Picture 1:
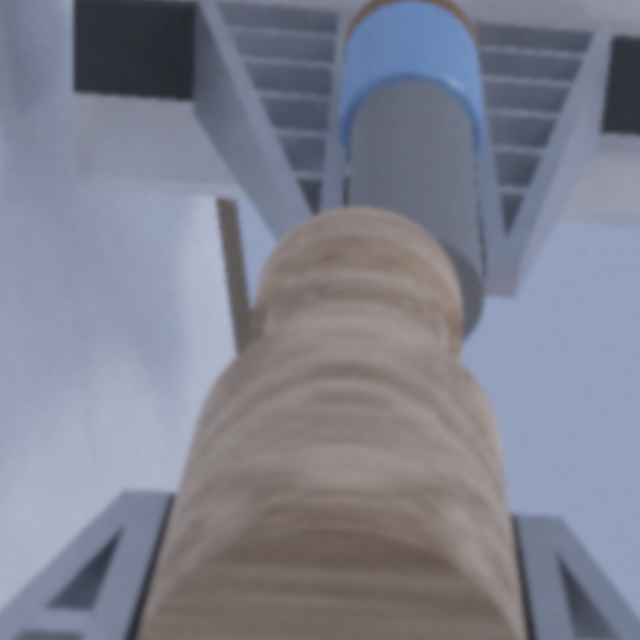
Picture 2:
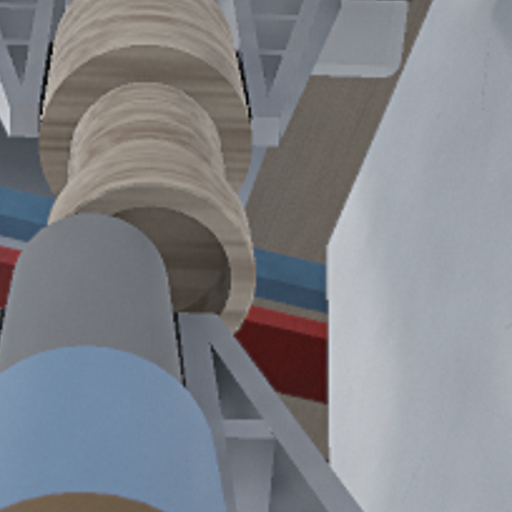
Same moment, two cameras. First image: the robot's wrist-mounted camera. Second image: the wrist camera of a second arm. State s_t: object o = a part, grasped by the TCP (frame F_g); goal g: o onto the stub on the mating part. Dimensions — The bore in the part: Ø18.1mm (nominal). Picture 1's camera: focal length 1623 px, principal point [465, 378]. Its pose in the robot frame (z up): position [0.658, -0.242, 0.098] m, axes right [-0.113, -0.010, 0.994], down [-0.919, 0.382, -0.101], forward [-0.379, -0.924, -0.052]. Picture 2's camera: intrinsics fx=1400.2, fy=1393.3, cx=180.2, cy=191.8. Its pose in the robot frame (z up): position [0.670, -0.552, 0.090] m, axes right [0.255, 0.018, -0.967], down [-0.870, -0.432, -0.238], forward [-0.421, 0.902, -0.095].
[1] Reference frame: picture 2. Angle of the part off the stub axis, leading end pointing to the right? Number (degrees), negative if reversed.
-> -1
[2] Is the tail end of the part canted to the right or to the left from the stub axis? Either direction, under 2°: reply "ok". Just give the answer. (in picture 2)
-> ok
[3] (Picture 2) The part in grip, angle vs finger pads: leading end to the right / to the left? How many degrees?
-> 0°
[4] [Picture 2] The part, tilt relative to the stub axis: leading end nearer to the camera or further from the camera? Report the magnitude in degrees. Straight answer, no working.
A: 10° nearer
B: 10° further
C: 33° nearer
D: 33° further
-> B
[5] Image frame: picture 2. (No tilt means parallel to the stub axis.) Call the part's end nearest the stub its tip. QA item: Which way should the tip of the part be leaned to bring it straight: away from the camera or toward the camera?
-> The tip should be leaned 10° toward the camera.
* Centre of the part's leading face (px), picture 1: [358, 304]
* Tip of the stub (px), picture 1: [413, 300]
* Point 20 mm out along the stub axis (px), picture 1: [414, 397]
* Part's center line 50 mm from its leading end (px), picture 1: [343, 516]
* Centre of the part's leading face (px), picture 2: [148, 281]
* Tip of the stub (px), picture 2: [90, 287]
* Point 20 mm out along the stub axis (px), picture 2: [92, 236]
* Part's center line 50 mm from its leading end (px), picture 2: [145, 117]
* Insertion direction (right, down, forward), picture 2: [0.05, 0.25, -0.97]
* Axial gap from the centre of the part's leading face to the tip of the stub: 2.1 mm
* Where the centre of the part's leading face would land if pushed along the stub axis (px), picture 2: [149, 287]
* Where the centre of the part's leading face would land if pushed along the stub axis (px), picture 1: [359, 294]
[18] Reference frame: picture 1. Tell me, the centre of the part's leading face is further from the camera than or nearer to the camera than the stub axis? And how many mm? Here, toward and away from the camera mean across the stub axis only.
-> Nearer, 0.6 mm
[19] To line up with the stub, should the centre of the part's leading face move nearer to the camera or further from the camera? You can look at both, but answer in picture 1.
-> Further
